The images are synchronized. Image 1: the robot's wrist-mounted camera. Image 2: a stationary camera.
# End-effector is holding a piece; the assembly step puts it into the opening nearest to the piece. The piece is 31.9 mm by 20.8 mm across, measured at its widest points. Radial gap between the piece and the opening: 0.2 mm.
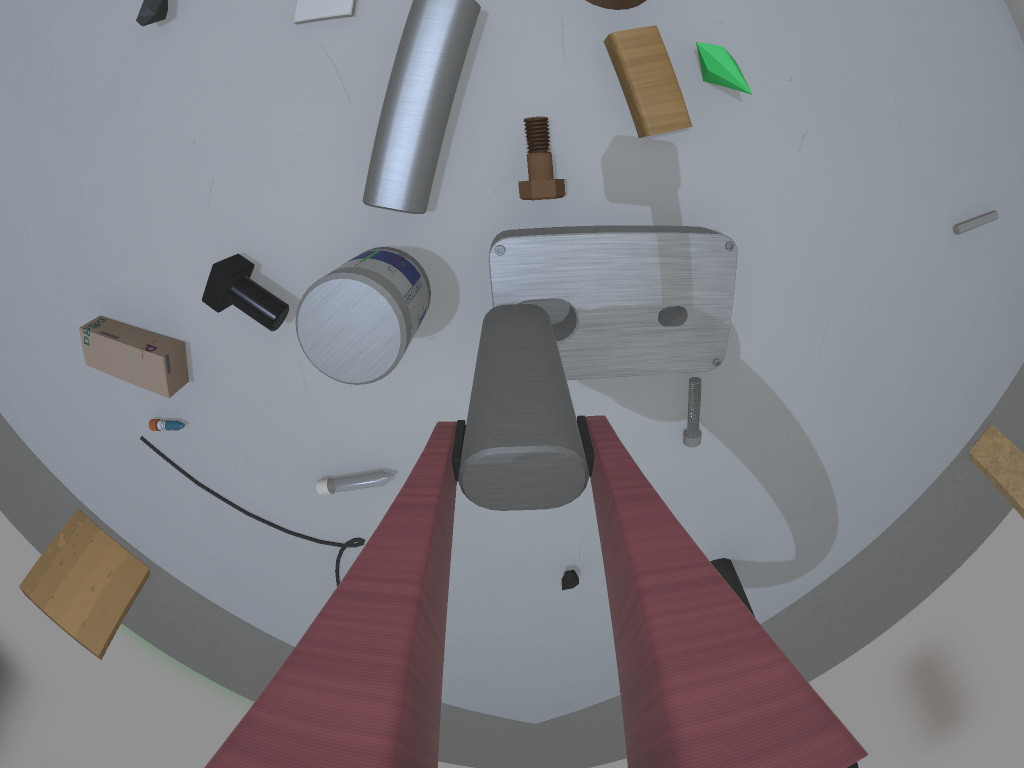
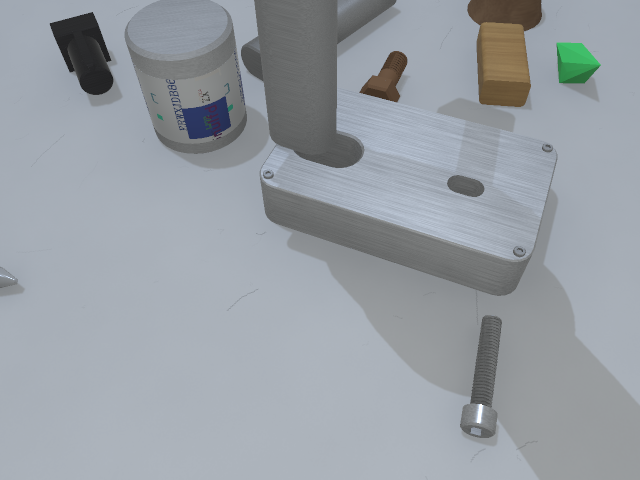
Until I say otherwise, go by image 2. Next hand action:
Move the piece 11.3 mm to the right and 5.4 mm nearer to the camera. Then guide it straight in.
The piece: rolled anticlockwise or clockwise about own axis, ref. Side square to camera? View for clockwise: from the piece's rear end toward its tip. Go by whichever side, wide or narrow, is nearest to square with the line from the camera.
clockwise
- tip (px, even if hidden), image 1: [516, 324]
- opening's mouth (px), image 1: [543, 322]
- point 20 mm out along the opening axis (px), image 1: [546, 338]
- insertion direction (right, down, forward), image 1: [0.01, -0.48, 0.88]
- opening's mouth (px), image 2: [327, 146]
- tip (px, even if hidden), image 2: [303, 136]
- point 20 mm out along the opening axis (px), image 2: [327, 112]
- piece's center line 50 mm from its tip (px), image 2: [297, 43]
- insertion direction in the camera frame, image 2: [0.02, 0.60, 0.80]
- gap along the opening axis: 1.3 mm
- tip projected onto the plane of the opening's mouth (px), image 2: [303, 139]
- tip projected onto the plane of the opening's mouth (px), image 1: [516, 323]
